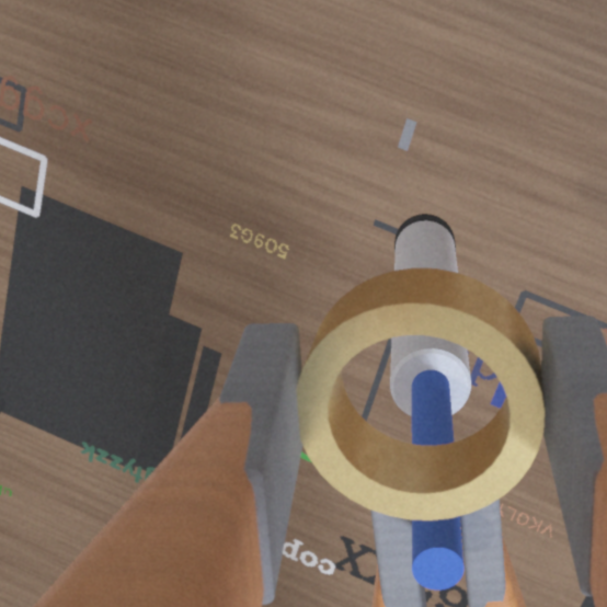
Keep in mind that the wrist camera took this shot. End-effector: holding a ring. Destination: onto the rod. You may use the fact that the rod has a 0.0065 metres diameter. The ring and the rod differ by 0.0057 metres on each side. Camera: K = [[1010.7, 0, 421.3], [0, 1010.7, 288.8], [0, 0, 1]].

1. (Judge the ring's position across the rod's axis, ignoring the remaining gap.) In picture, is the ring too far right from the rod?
No
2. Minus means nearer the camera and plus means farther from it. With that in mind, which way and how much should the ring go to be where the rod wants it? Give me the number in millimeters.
+32.0 mm
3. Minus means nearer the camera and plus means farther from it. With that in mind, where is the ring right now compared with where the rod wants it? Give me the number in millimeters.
-32.0 mm
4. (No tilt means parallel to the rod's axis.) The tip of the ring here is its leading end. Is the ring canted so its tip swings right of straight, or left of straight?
Right
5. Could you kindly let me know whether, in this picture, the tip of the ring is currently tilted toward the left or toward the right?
The tip is tilted toward the right.
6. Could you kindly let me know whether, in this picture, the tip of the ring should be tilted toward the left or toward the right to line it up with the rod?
The tip should be tilted toward the left.
